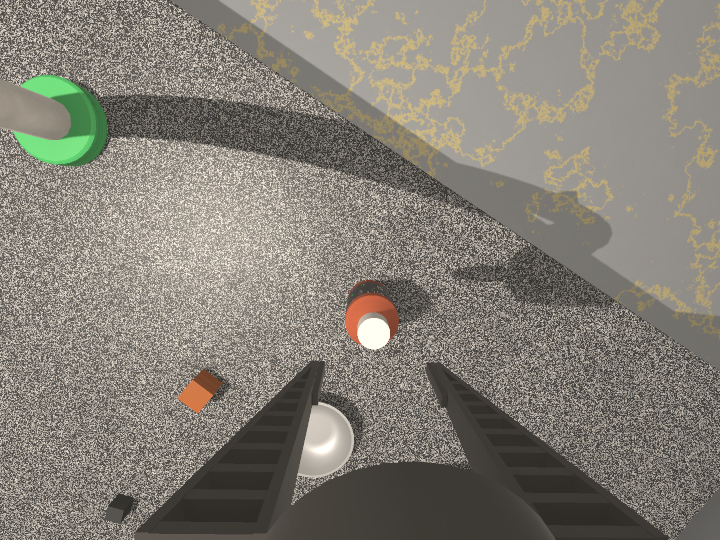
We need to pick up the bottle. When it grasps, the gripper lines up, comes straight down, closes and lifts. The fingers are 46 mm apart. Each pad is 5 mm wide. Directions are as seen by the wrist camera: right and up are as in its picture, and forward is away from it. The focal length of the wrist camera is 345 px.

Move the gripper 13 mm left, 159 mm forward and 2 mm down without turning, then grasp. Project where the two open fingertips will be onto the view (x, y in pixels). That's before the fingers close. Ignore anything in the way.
(328, 319) and (378, 320)

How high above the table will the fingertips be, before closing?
97 mm

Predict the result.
A finger hits the bottle on the way in.
